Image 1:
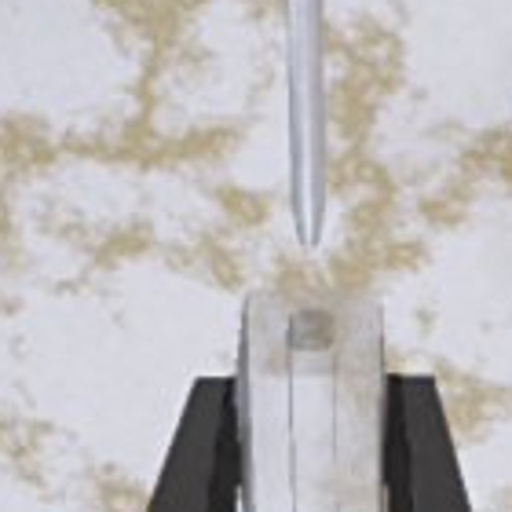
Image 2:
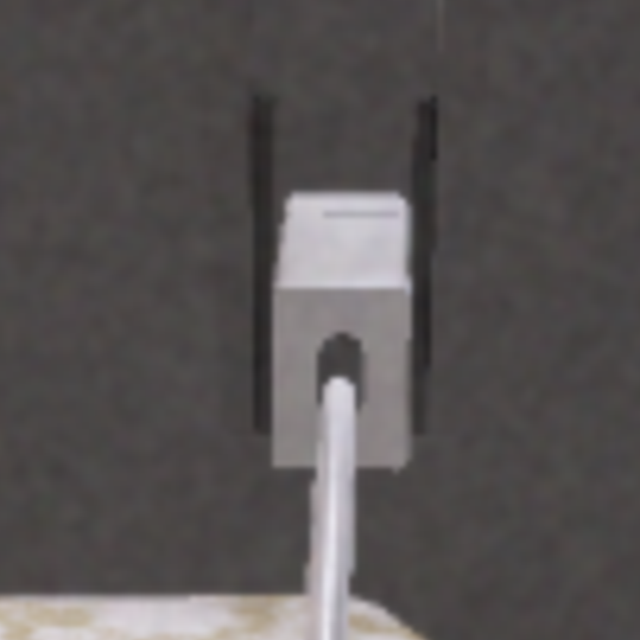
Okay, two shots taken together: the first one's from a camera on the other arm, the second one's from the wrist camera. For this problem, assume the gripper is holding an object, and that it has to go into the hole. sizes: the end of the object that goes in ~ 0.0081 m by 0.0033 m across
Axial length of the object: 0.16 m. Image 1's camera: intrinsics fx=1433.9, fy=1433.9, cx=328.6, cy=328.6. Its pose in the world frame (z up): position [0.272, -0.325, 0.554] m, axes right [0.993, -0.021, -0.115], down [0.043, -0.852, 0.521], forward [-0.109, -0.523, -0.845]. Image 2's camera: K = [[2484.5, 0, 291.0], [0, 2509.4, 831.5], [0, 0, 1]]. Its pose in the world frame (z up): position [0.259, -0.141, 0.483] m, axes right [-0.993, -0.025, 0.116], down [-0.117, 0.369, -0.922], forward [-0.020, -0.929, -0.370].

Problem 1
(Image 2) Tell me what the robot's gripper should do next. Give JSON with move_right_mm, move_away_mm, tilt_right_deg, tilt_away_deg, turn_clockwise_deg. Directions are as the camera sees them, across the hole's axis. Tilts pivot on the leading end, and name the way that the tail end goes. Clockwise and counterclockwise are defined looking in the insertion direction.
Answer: {"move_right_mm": 0.0, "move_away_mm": 0.0, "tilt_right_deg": 0, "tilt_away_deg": 0, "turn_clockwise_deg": 0}

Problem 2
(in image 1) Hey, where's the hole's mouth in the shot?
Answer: [311, 329]

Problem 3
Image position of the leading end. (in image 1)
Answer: [309, 237]

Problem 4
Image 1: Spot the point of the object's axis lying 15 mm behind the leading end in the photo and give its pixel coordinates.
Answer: [306, 90]

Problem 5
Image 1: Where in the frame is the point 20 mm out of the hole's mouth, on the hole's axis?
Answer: [307, 143]

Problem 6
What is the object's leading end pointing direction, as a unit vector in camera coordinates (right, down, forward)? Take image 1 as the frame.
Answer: [0.01, 0.89, 0.46]

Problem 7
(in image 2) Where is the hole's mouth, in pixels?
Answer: [340, 379]

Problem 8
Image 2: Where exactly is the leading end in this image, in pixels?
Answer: [338, 406]

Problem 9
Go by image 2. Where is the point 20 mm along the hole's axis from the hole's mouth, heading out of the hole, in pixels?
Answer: [337, 435]

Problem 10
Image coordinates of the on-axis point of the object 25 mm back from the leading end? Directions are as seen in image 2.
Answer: [334, 483]

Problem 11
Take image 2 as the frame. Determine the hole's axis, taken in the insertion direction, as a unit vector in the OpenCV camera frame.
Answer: [0.03, -0.43, 0.90]

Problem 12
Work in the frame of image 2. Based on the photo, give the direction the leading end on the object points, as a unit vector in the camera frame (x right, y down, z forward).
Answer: [0.03, -0.43, 0.90]

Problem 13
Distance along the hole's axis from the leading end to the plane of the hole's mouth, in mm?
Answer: 10.3 mm

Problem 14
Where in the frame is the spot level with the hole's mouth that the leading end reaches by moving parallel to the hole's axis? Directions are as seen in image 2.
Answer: [340, 379]

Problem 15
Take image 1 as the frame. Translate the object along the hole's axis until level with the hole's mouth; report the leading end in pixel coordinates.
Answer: [311, 329]
